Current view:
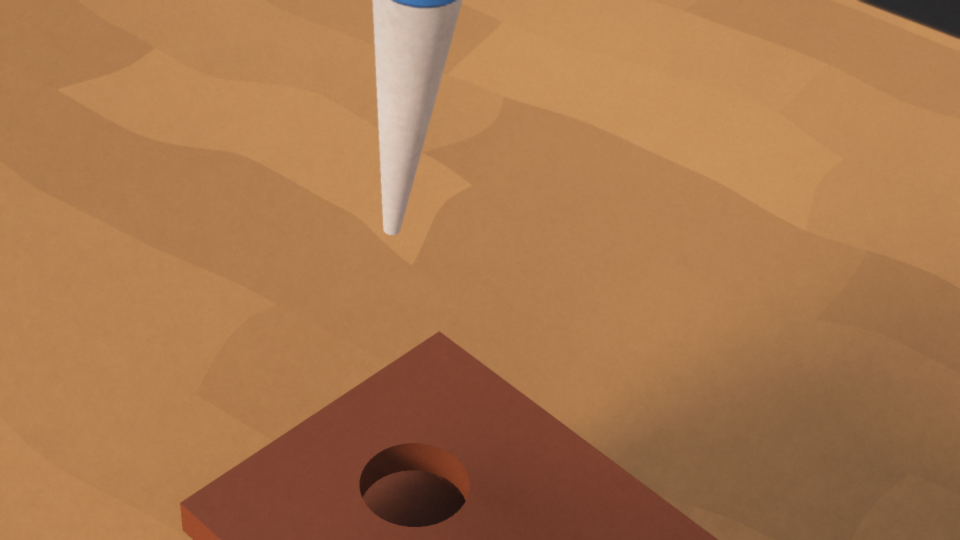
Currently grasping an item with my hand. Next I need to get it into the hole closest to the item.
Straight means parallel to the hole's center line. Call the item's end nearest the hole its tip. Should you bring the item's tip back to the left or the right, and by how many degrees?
The right, 4°
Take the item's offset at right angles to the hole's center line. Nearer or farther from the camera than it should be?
farther
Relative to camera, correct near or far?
Near
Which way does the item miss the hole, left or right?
left
